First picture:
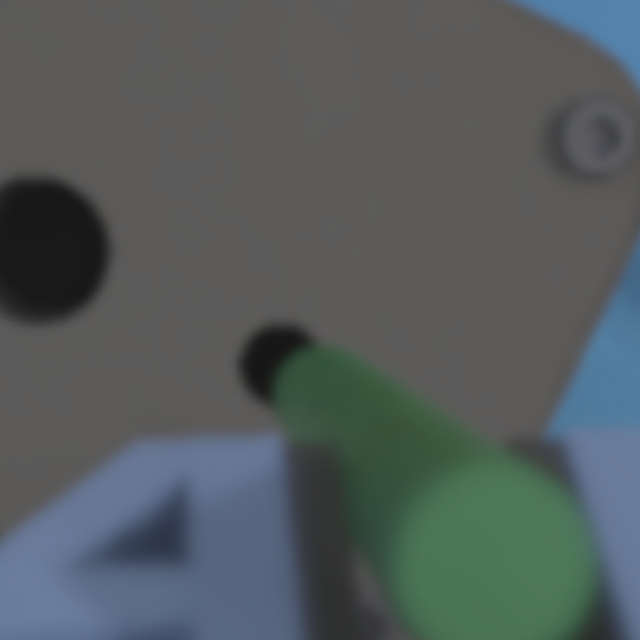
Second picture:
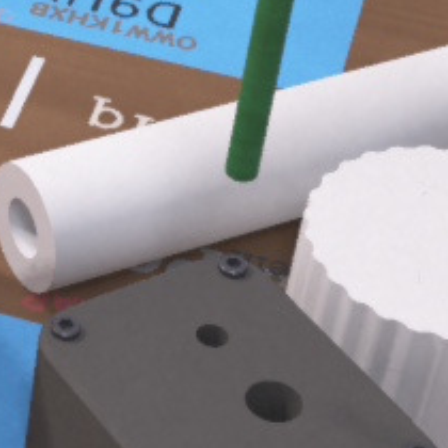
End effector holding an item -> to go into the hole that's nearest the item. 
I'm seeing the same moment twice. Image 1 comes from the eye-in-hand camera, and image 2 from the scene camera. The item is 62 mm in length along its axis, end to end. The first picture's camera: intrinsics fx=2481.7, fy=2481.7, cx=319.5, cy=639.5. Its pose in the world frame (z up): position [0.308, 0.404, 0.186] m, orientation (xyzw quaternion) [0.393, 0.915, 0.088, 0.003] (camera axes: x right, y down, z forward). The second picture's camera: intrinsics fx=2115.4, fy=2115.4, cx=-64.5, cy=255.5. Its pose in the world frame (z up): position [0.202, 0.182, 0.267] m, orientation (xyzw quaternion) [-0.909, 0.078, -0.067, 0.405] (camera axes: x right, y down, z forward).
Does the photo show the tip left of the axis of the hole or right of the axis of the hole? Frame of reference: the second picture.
left

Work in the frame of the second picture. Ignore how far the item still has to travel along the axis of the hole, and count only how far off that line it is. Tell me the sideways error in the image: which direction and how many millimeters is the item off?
Left, 0.6 mm
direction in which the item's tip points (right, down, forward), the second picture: [-0.06, 0.75, 0.66]
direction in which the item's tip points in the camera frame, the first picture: [-0.06, -0.16, 0.98]
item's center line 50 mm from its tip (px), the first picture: (438, 515)
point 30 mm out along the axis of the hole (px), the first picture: (309, 398)
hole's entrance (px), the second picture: (212, 335)
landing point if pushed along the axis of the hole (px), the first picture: (289, 360)
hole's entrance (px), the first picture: (281, 365)
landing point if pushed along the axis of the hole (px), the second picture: (208, 335)
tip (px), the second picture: (241, 172)
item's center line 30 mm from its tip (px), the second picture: (273, 11)
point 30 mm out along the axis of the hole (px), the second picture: (240, 195)
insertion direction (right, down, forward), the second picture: [-0.06, 0.75, 0.66]
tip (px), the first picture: (326, 398)
